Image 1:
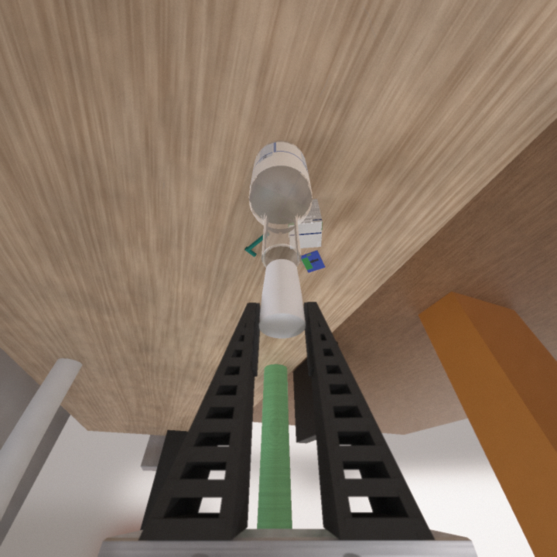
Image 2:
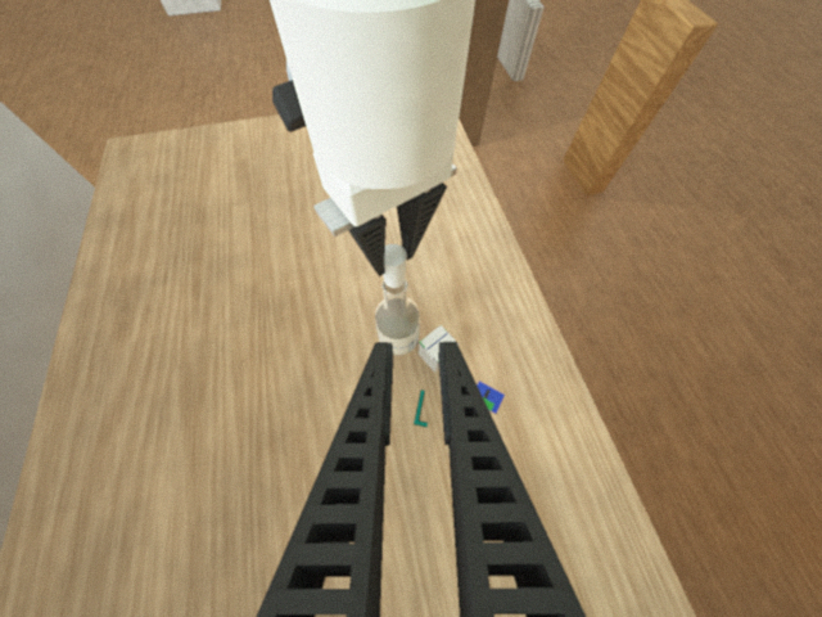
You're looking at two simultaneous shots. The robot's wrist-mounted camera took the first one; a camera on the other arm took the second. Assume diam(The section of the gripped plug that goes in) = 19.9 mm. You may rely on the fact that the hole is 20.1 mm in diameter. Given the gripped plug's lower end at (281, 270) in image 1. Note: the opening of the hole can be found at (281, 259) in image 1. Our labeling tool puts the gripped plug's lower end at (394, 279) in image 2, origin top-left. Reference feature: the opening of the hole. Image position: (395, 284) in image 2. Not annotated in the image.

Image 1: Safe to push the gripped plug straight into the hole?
Yes. It's lined up and straight, so push it straight in.

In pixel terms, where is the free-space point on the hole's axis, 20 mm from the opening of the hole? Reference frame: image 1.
(281, 285)

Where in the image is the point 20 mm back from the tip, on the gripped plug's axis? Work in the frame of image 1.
(281, 299)

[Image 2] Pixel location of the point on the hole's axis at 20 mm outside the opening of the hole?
(394, 272)

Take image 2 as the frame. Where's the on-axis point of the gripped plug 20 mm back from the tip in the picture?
(393, 266)

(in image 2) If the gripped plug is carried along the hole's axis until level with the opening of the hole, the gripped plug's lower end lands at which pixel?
(395, 284)

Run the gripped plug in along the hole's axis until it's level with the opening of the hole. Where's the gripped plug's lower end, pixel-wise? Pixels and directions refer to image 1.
(281, 259)
